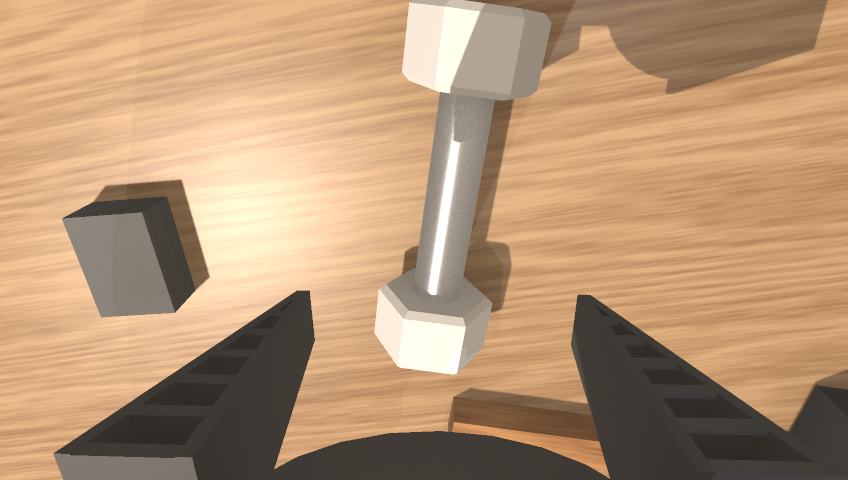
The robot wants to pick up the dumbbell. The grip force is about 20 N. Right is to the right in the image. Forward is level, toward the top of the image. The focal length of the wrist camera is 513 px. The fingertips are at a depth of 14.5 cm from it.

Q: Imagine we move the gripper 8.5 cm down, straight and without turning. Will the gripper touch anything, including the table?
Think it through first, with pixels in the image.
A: Path of the gripper's tip: [442, 318] to [443, 212]
Height above the table: 12.9 cm to 4.4 cm
Nothing is in the way.
Answer: No

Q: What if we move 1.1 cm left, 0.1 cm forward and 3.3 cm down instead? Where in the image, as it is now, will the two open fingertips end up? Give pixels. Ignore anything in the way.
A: [303, 262] and [519, 265]

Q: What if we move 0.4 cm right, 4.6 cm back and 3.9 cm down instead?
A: [357, 363] and [548, 367]

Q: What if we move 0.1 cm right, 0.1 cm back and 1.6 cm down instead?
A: [327, 291] and [565, 295]

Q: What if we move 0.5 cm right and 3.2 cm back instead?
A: [337, 404] and [578, 410]
